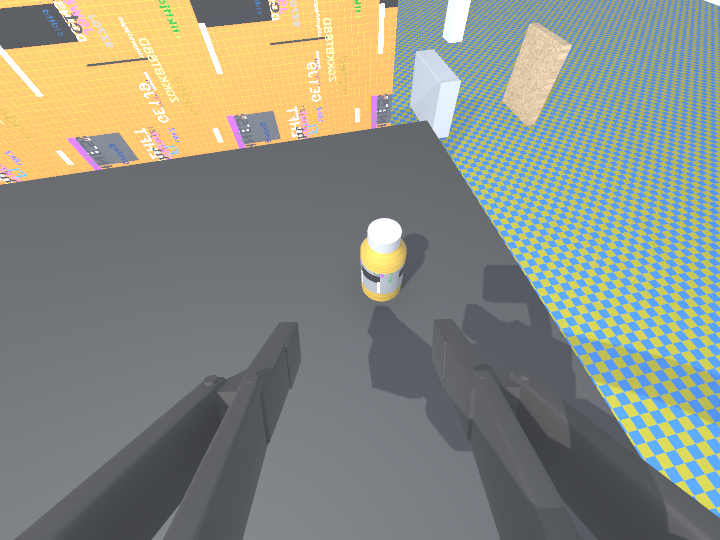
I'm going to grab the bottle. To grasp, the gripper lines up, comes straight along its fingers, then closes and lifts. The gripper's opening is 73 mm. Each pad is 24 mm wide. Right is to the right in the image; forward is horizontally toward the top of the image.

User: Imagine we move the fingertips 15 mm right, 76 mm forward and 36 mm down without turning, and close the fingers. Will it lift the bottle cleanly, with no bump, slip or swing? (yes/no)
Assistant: no
